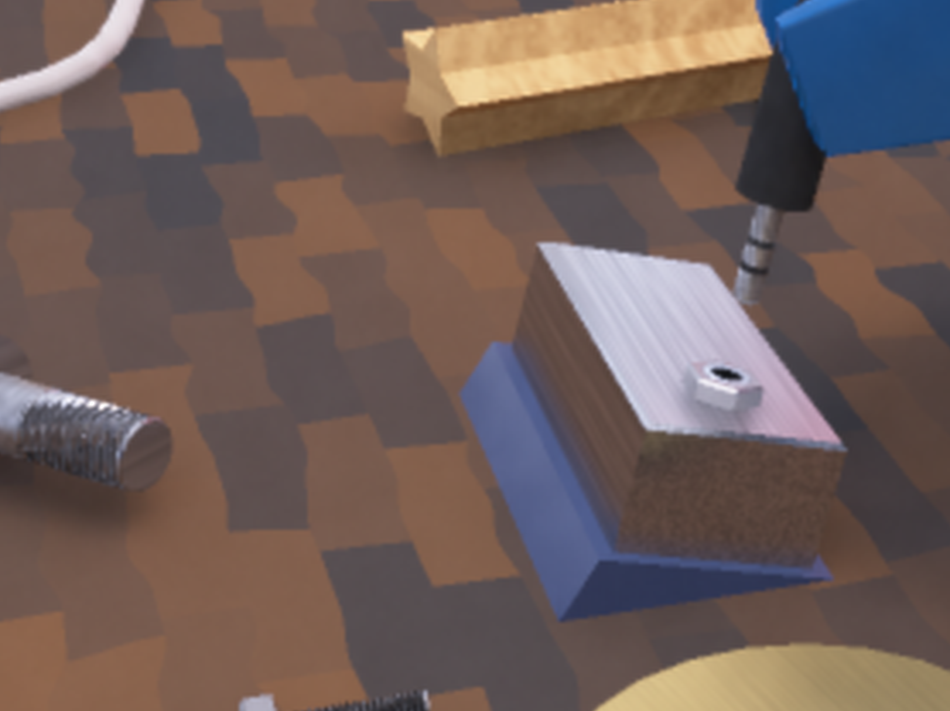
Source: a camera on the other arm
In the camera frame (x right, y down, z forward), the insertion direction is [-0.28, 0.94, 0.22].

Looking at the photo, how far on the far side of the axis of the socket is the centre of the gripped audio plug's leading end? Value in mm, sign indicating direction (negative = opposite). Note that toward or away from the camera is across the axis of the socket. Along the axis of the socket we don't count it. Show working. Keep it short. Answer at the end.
Leading end at (745, 301), socket at (726, 374)
Gap along the axis ≈ 10.0 mm
Pushed straight in, it lands at (724, 374)
Its miss has a component of 0.2 px toward the camera
Scale that way ≈ 2.76 px/mm
Offset = 0.2 / 2.76 = 0.1 mm
Answer: -0.1
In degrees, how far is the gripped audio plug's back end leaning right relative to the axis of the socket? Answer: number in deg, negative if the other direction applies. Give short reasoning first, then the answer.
Leading end at (745, 301)
20 mm back along its center line: (786, 152)
If it were straight, that would be at (786, 152)
The difference has a component of 0.0 px left
At about 8.13 px/mm, that's 0.0 / 8.13 = 0.0 mm
Its back end leans asin(0.0 / 20) = 0° that way
Answer: 0
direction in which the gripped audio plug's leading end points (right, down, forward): [-0.28, 0.94, 0.22]
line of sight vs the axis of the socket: 70°
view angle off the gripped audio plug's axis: 72°
